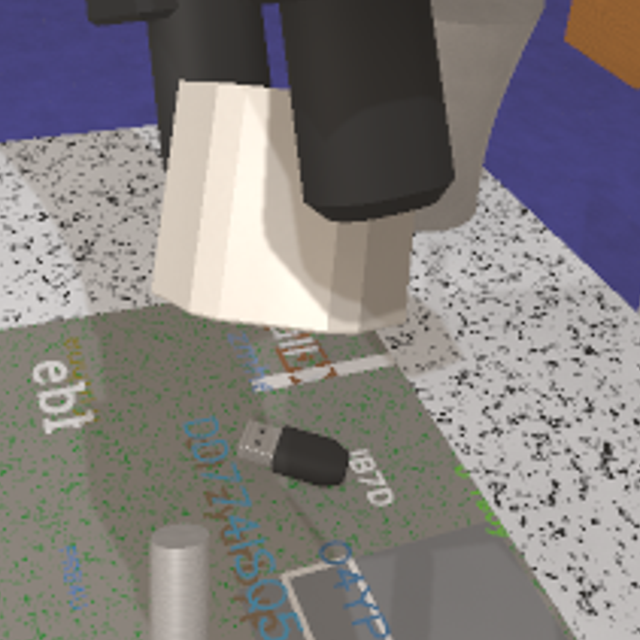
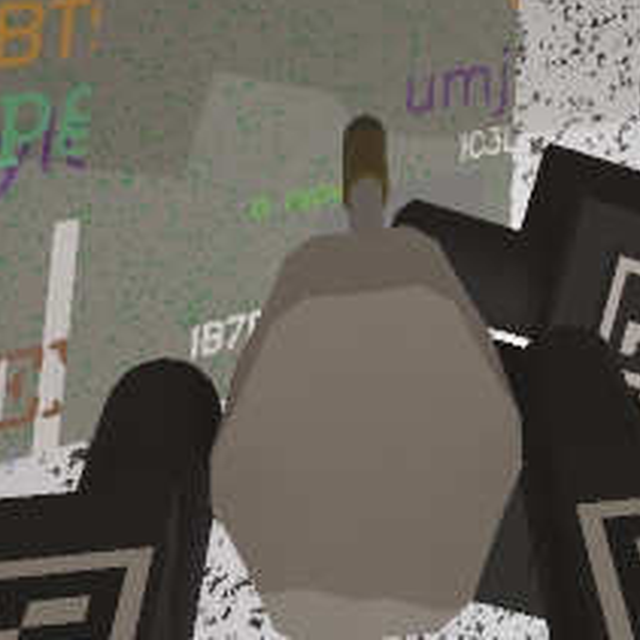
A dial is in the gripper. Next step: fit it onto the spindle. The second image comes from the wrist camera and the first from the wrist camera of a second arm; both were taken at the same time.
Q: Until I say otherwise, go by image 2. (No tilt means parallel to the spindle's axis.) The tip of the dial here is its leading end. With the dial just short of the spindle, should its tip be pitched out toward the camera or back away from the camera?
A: Out toward the camera
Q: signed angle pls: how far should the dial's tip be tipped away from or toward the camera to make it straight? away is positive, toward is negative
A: -9°
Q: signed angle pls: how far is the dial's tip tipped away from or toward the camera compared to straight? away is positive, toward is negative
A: +9°
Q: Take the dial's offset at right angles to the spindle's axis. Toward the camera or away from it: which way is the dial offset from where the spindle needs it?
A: Toward
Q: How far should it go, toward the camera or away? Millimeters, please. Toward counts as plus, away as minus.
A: -11.7 mm
